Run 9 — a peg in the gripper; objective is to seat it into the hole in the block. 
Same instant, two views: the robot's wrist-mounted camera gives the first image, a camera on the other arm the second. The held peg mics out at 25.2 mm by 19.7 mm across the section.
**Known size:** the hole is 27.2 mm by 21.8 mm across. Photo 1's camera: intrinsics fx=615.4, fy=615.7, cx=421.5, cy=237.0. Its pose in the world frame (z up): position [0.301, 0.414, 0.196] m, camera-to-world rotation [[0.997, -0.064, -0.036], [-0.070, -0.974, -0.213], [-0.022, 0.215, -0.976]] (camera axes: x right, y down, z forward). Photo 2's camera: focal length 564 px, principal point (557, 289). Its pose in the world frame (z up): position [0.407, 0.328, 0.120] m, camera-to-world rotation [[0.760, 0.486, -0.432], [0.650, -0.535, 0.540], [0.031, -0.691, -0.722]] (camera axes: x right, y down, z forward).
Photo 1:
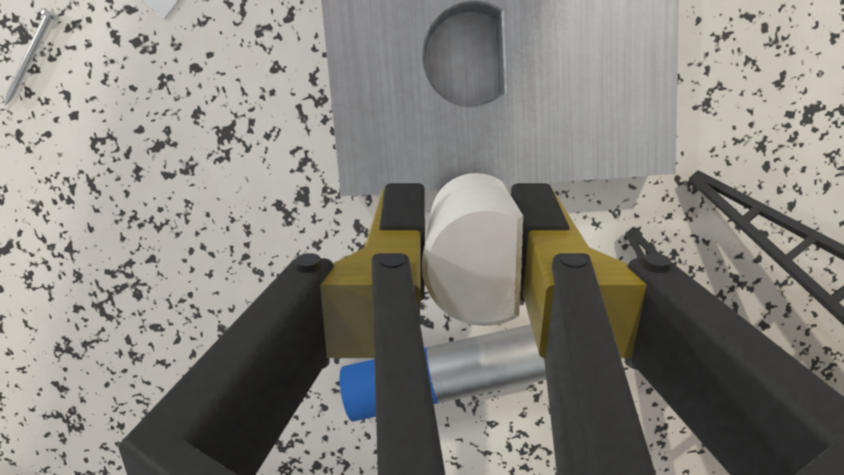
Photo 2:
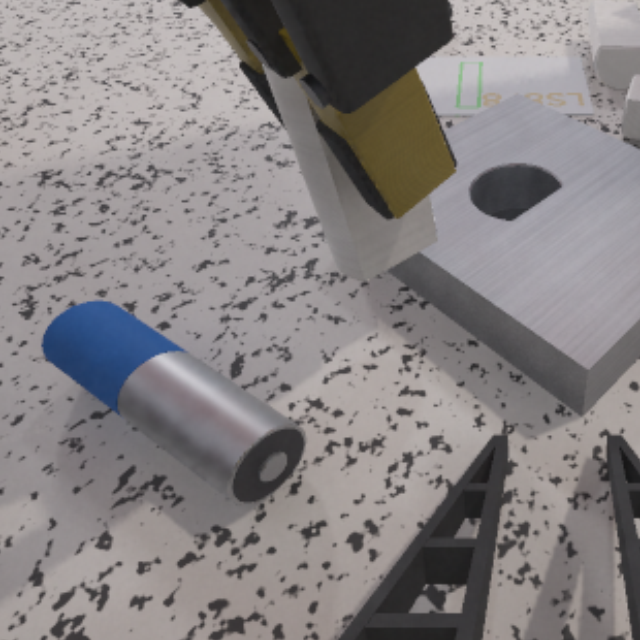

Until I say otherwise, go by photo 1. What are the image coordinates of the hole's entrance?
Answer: (473, 55)

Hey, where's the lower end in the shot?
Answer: (475, 217)

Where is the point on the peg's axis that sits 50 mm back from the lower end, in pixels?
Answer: (484, 262)

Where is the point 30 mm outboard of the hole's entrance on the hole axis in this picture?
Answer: (481, 45)

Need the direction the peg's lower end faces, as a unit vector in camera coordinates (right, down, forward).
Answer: [0.05, -0.22, 0.98]

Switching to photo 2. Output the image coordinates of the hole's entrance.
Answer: (517, 190)

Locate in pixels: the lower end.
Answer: (387, 250)

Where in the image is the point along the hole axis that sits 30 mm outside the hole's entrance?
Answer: (514, 94)

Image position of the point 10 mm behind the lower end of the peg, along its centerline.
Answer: (378, 218)

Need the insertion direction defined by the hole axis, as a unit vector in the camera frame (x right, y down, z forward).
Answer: [-0.03, 0.69, 0.72]

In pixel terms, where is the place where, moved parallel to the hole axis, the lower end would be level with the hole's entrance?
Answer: (390, 264)

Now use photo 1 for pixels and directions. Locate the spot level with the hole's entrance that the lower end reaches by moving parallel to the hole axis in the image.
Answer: (474, 214)

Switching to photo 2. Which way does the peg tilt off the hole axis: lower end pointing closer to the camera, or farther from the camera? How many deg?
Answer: closer, 1°

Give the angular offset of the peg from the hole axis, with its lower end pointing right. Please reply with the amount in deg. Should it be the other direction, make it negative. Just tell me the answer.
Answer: 1

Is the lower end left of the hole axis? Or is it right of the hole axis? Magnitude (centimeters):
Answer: left, 3.62 cm

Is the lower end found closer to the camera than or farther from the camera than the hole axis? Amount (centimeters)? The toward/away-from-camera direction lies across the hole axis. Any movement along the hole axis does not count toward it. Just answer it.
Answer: closer, 2.57 cm

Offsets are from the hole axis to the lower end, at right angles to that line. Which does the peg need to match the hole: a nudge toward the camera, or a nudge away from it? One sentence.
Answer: It needs a nudge away from the camera.

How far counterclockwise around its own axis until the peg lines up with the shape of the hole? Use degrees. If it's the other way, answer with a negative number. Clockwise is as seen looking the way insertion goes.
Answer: 4
